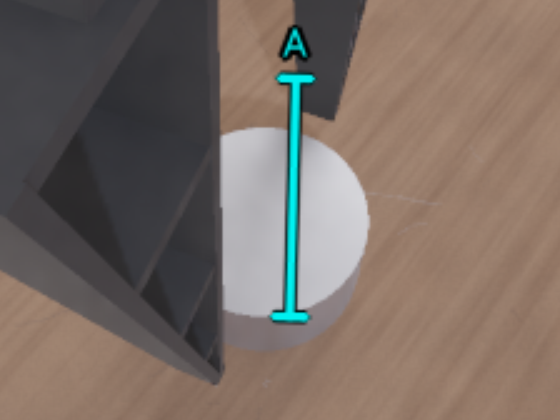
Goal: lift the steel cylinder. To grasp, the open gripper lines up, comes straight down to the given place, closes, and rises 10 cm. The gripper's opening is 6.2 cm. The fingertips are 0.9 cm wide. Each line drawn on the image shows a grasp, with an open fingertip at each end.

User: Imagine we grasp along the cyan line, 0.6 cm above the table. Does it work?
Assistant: No
